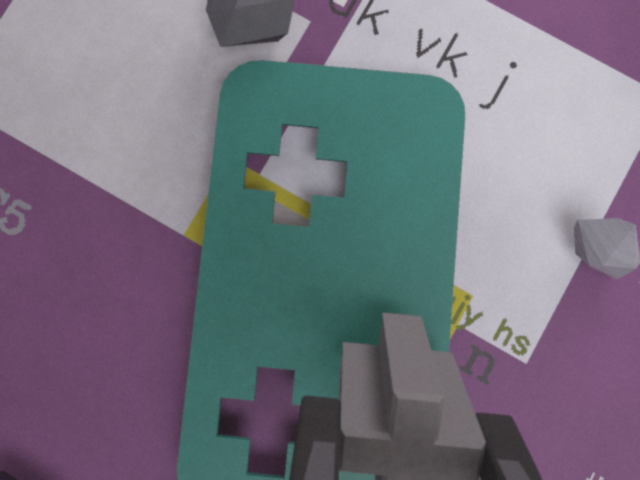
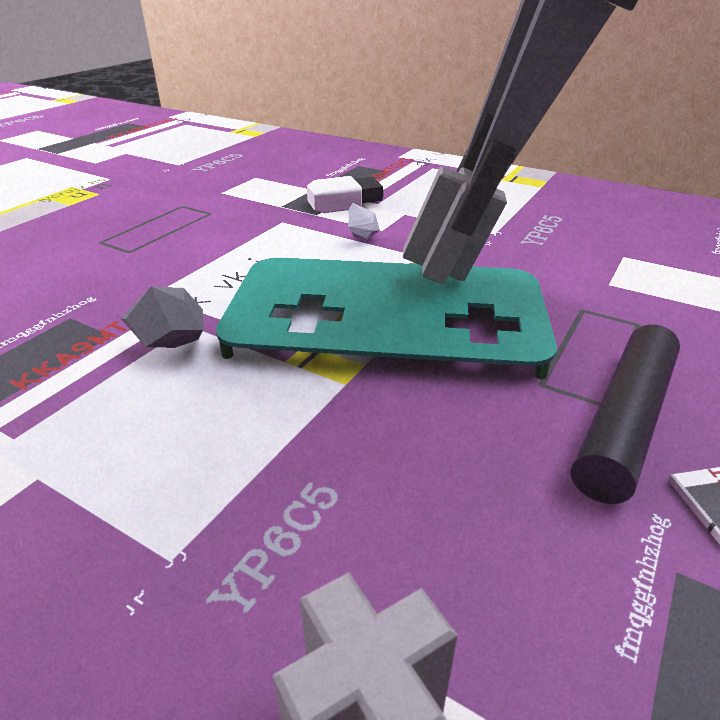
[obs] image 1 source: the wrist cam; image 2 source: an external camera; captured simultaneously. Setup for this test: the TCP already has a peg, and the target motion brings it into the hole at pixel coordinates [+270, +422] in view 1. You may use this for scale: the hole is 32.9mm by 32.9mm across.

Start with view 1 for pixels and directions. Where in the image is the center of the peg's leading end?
(395, 362)

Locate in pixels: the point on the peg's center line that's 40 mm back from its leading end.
(408, 448)

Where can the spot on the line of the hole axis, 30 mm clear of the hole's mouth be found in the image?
(258, 452)

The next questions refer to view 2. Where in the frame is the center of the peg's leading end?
(432, 265)

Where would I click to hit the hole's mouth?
(482, 322)

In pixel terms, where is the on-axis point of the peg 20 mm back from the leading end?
(450, 229)

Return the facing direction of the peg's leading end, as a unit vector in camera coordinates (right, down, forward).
[-0.34, 0.73, 0.59]

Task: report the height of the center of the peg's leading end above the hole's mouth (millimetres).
8.3 mm

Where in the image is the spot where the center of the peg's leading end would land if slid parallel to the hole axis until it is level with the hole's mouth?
(431, 280)

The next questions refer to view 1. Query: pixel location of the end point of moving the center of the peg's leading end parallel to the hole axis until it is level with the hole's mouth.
(391, 358)

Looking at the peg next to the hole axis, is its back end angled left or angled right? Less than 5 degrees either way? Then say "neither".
neither

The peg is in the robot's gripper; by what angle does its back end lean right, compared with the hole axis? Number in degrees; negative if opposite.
-2

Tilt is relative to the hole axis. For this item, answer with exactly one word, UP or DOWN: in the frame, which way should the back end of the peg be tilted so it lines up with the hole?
UP

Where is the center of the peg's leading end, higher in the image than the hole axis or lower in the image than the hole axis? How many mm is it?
Higher, 19.3 mm

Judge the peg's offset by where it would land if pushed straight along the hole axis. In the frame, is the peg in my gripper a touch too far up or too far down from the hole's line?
up

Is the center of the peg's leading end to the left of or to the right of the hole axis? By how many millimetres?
Right, 37.7 mm

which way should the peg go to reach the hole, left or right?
left
